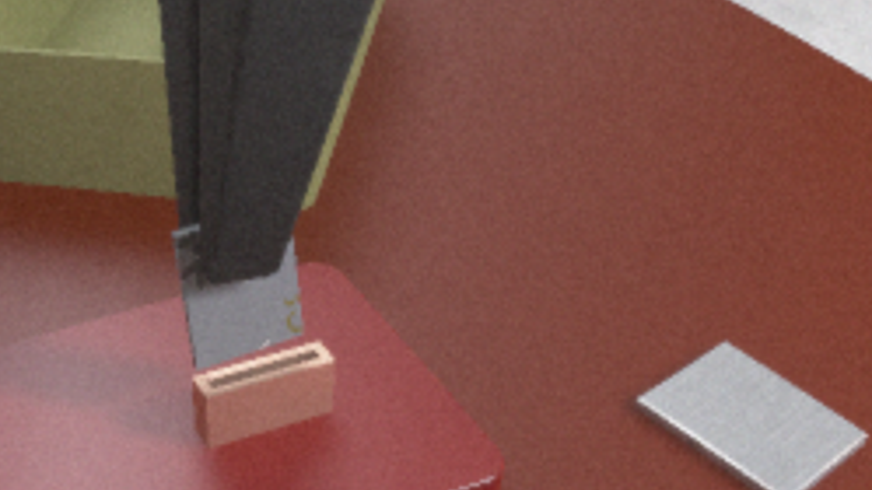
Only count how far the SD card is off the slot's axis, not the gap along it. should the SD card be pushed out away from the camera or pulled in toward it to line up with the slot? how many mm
pulled in toward the camera, 2.2 mm

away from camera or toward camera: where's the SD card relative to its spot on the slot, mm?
away from camera, 2.2 mm

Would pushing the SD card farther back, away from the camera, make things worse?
Yes

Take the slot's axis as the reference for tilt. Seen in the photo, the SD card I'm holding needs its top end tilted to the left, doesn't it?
No

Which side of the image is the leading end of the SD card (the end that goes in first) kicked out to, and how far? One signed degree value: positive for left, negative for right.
-6°

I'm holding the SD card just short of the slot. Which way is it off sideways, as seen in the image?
Left.
